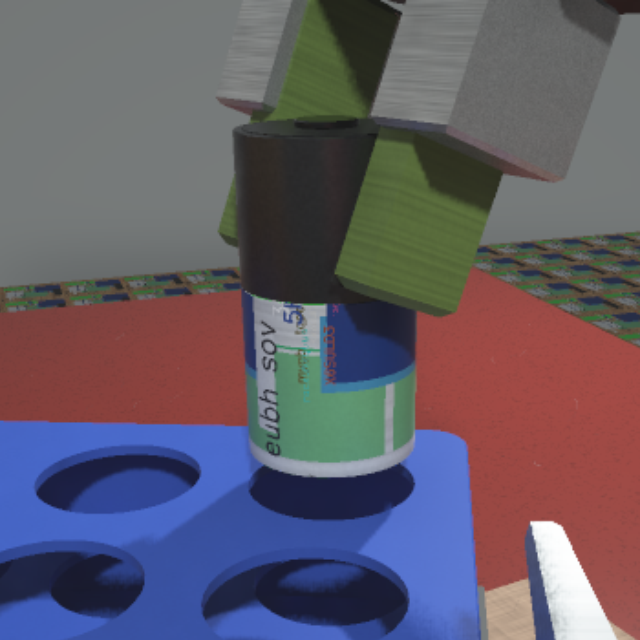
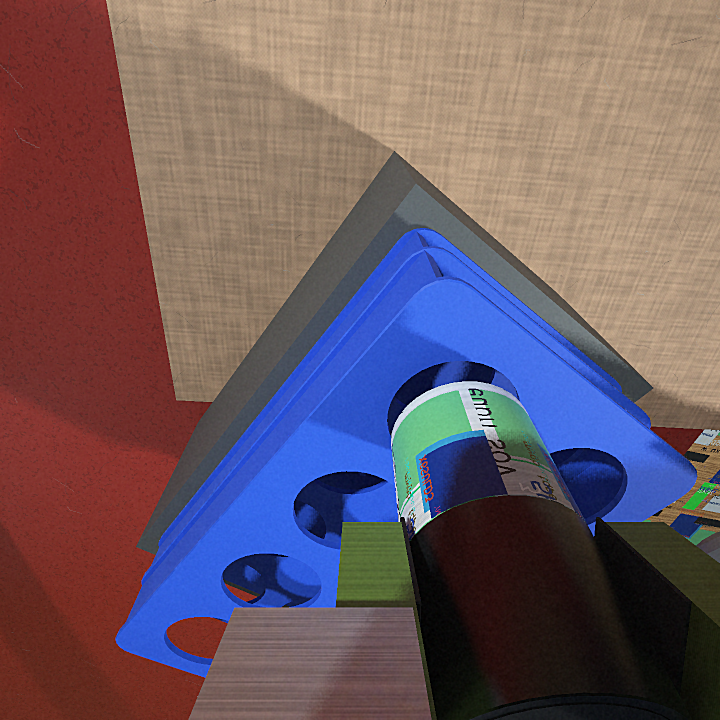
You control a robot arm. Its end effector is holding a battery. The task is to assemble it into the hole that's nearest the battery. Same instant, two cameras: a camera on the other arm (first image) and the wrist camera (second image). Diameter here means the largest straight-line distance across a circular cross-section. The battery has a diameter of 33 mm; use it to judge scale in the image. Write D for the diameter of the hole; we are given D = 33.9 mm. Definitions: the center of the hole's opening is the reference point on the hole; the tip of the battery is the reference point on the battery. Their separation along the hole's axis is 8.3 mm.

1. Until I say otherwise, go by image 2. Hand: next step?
It's lined up and straight, so push it straight in.
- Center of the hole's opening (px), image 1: [331, 482]
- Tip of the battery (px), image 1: [332, 444]
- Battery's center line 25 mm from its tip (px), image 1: [329, 323]
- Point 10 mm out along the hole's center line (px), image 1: [330, 436]
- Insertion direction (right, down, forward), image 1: [0.01, 0.92, 0.40]
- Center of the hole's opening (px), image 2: [453, 418]
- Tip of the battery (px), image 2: [459, 438]
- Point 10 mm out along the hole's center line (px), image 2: [460, 443]
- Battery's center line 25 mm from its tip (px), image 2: [485, 523]
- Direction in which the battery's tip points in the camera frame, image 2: [-0.01, -0.52, 0.85]
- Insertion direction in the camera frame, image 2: [0.00, -0.52, 0.85]
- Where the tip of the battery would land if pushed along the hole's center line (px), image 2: [453, 417]
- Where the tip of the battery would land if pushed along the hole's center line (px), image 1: [332, 481]
